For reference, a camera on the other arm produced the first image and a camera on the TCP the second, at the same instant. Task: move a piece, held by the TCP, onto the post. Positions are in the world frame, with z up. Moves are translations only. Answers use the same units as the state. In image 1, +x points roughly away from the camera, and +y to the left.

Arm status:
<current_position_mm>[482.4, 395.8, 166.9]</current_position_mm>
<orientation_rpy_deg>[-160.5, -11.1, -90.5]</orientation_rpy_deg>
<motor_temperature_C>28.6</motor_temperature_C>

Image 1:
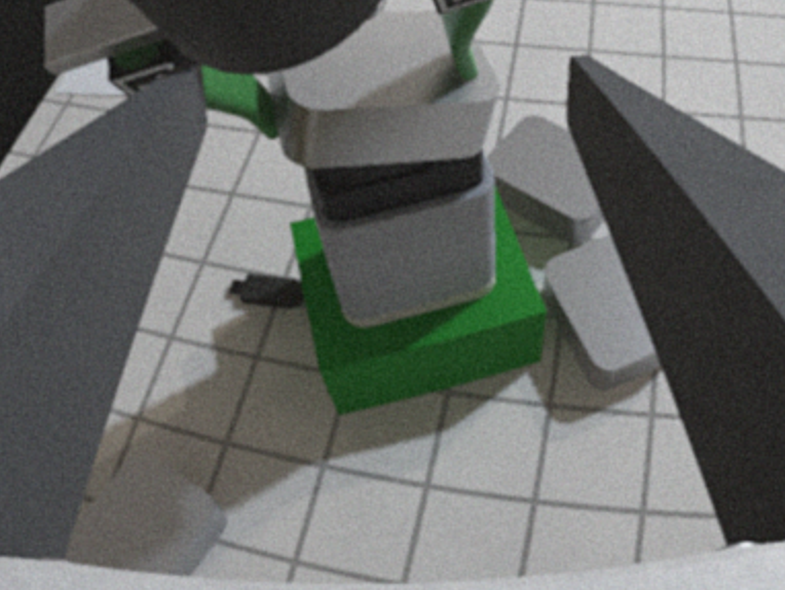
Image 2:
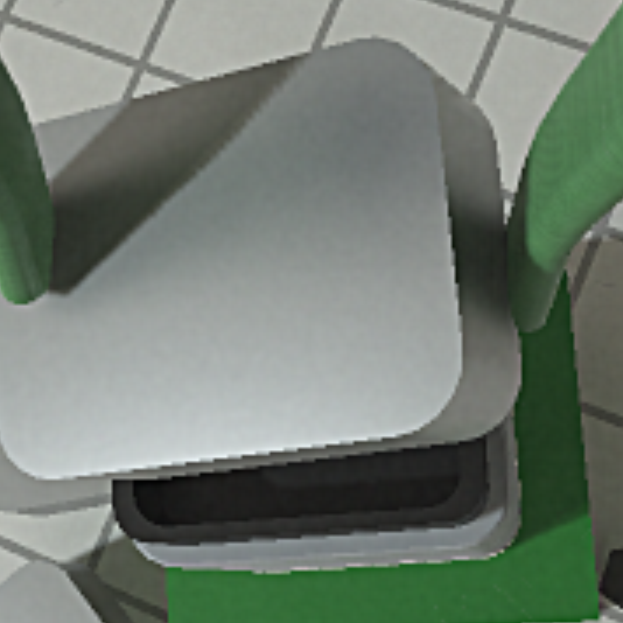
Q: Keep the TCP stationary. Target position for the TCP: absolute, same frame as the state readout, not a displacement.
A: [482.4, 395.8, 166.9]
